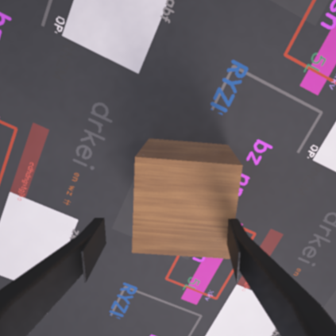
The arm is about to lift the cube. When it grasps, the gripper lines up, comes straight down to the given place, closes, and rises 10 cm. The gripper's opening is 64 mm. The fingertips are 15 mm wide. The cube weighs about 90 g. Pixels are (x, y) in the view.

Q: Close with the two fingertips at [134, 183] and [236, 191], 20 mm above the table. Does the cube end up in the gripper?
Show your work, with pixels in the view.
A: Way in: clear.
The fingers overlap it by 33 mm from their tips.
Width at the pads: 52 mm
Once gripped, the pads press on it head-on.
Weight: about 90 g
Center of mass: [185, 192], 2 mm horizontally from the middle of where it's gripped
The pads can hold that.
Answer: Yes
